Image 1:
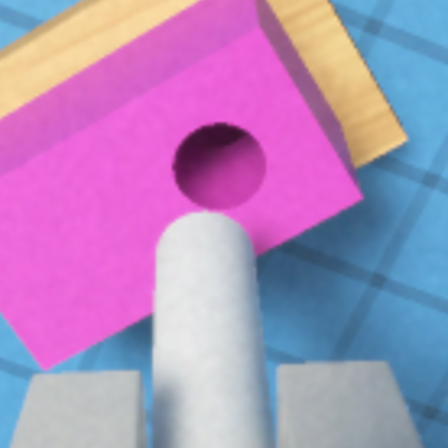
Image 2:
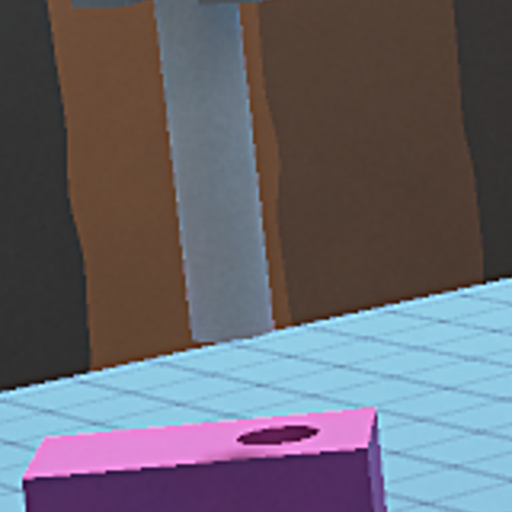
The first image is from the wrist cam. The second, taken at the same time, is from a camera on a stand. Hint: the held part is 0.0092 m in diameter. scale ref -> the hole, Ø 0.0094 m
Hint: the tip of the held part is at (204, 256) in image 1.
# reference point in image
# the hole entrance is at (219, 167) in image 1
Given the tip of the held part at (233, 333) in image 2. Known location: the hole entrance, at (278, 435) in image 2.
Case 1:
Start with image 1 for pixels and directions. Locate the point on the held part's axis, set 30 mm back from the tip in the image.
(211, 419)
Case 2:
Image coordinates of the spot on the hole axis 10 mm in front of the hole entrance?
(222, 205)
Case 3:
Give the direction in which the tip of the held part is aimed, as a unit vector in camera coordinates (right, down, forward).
[0.02, -0.44, 0.90]
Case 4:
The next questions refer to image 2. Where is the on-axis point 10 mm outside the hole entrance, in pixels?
(268, 348)
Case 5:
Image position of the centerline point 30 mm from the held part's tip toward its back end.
(203, 67)
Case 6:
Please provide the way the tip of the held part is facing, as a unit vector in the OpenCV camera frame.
[0.10, 0.98, 0.19]
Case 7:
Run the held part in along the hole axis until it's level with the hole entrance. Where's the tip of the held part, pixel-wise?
(245, 443)
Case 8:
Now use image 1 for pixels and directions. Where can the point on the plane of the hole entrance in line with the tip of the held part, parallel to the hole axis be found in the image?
(202, 205)
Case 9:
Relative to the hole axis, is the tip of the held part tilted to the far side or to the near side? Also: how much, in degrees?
0 degrees
